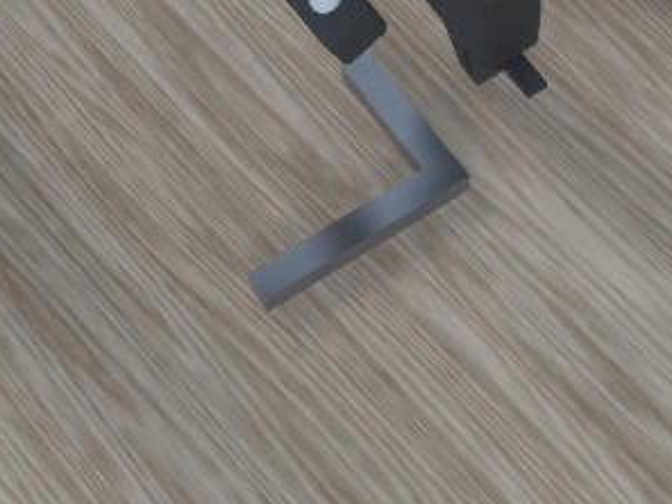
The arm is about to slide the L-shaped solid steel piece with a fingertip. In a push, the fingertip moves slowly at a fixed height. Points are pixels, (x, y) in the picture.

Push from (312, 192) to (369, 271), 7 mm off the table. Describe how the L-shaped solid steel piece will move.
It slides, and turns counterclockwise by about 25° (seen from above).

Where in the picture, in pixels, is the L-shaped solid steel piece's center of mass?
(373, 186)
